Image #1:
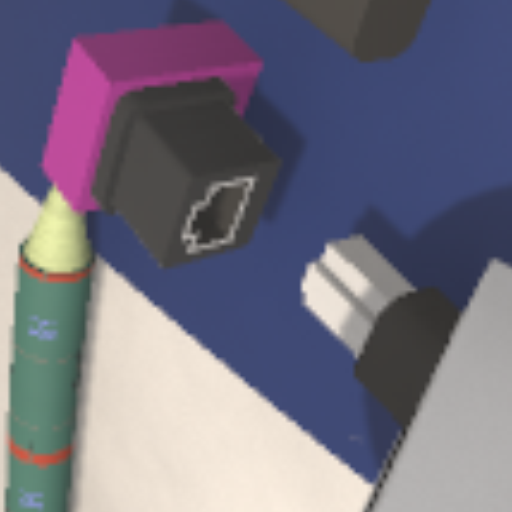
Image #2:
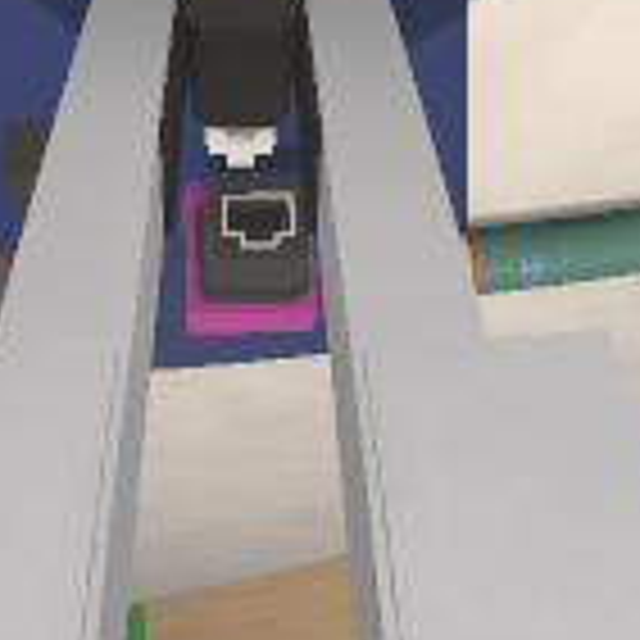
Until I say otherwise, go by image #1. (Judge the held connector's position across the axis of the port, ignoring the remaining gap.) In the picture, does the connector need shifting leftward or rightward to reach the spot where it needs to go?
It needs shifting leftward.
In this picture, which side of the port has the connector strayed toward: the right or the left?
It has strayed toward the right.
